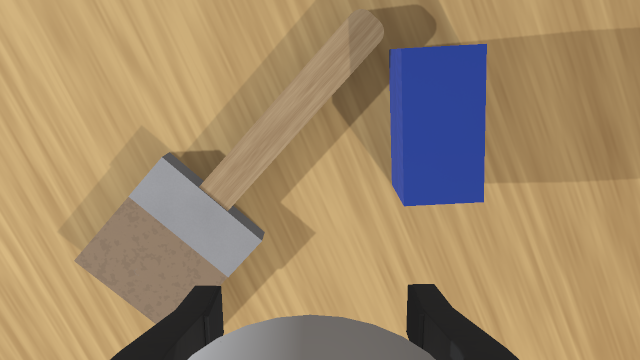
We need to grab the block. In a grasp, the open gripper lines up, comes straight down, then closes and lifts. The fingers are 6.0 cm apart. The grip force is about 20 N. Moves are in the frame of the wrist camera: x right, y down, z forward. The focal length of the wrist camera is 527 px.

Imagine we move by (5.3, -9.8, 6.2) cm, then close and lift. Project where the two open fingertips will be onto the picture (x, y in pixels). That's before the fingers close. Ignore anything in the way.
(368, 53) and (503, 52)

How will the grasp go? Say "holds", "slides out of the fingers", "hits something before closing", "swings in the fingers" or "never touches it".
holds
